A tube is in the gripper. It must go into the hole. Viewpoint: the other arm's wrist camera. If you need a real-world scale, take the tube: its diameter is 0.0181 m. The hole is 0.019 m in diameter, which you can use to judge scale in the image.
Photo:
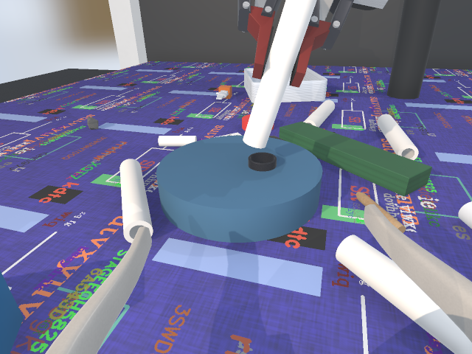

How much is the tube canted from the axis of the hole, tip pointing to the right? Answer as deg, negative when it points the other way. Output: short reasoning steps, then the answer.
Tip at [254, 142]
50 mm back along its center line: [275, 77]
If it were straight, that would be at [254, 74]
The difference has a component of 20.9 px to the right
At about 1.47 px/mm, that's 20.9 / 1.47 = 14.2 mm
Its rear end leans asin(14.2 / 50) = 16° that way, so its tip points to the left
=> -16
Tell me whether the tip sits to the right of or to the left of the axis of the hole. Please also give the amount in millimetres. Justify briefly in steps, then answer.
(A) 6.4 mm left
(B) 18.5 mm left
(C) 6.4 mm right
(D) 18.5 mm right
Tip at [254, 142], hole at [262, 157]
Gap along the axis ≈ 12.2 mm
Pushed straight in, it lands at [254, 157]
Its miss has a component of 8.3 px to the left
Scale that way ≈ 1.29 px/mm
Offset = 8.3 / 1.29 = 6.4 mm
=> A
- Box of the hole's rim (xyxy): [250, 152, 274, 162]
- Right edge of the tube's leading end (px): [265, 146]
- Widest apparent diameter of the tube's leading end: 24 px
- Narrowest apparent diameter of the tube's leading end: 9 px
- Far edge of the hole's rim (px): [262, 152]
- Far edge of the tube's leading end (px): [254, 138]
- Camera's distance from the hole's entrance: 24.7 cm
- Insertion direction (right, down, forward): [0.02, 0.88, 0.47]
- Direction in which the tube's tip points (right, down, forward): [-0.27, 0.84, 0.47]
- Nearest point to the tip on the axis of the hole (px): [262, 143]
